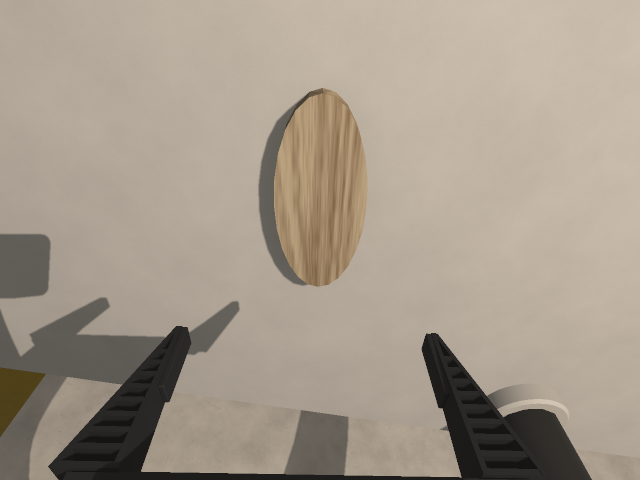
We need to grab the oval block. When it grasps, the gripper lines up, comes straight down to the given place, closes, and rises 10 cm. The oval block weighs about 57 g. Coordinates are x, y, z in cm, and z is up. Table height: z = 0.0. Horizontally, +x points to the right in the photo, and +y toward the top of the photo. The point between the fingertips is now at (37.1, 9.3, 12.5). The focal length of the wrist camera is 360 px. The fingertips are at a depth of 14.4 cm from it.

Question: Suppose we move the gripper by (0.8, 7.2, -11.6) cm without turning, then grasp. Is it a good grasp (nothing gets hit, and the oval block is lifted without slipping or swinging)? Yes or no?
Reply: No
